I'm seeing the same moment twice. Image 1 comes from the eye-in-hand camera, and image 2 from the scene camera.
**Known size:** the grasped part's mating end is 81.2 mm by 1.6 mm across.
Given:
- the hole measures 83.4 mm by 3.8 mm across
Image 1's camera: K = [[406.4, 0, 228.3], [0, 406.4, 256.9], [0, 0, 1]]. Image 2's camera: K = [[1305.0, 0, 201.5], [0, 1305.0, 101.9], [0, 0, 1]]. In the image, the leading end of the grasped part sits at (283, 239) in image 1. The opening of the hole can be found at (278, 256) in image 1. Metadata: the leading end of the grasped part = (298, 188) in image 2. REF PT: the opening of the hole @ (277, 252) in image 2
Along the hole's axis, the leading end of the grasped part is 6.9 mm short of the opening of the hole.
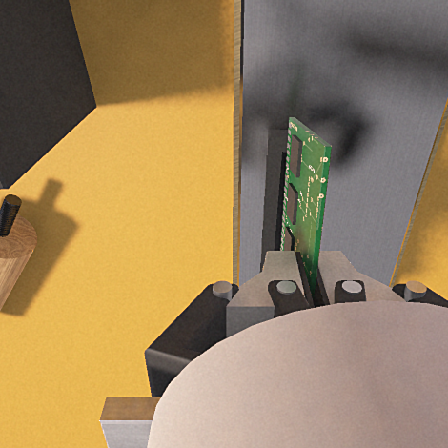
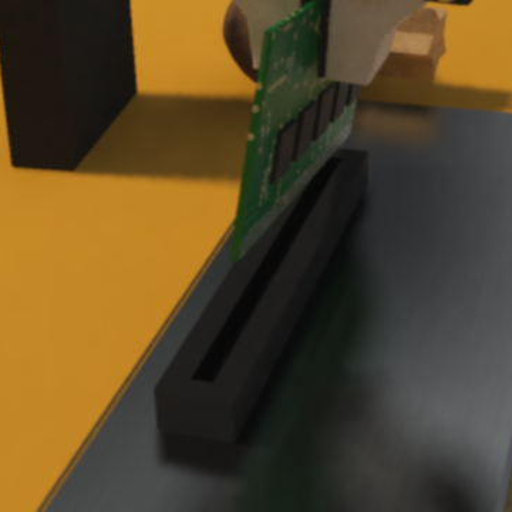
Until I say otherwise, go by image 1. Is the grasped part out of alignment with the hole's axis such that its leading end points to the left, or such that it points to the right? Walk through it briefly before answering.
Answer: Leading end at (283, 239)
10 mm back along its center line: (289, 252)
If it were straight, that would be at (284, 256)
The difference has a component of 5.0 px to the right
At about 3.1 px/mm, that's 5.0 / 3.1 = 1.6 mm
Its back end leans asin(1.6 / 10) = 9° that way, so its leading end points to the left
Answer: Left
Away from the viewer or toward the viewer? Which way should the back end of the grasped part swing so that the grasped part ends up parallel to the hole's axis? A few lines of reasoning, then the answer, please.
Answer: Leading end at (283, 239)
10 mm back along its center line: (289, 252)
If it were straight, that would be at (284, 256)
The difference has a component of 3.5 px toward the viewer
At about 2.46 px/mm, that's 3.5 / 2.46 = 1.4 mm
Its back end leans asin(1.4 / 10) = 8° that way, so its leading end points away from the viewer
Answer: Away
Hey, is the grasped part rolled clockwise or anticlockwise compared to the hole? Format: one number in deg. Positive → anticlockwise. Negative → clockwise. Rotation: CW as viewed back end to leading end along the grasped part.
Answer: 0
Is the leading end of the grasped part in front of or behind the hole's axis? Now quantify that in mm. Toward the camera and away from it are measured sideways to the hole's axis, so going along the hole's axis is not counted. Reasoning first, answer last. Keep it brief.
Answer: Image 1: leading end at (283, 239), hole at (278, 256)
Image 2: leading end at (298, 188), hole at (277, 252)
Let g be the gap along the axis, d the offset away from image 1's camera, and s the offset to the right in image 1
s ≈ 2.0 mm
In image 1 it looks -5.9 mm out along the axis: 0.6 g + 0.8 d - 0.01 s = -5.9
In image 2 it looks 11.9 mm out along the axis: 0.87 g - 0.48 d - 0.09 s = 11.9
Solving: g = 7.0 mm, d = -12.6 mm
Answer: In front, 12.6 mm
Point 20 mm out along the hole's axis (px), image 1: (279, 292)
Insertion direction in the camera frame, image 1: [0.08, -0.60, 0.79]
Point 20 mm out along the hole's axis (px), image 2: (274, 153)
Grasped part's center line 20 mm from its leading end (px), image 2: (315, 88)
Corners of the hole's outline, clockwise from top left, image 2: (324, 156), (342, 158), (213, 383), (190, 379)
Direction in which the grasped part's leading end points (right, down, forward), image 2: [-0.14, 0.95, 0.29]
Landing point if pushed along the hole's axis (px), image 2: (299, 220)
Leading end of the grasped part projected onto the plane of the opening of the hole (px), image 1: (282, 228)
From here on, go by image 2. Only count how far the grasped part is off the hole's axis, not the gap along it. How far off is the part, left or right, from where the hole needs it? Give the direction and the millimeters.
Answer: 4.2 mm right
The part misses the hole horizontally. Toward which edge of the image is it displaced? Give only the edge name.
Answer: right
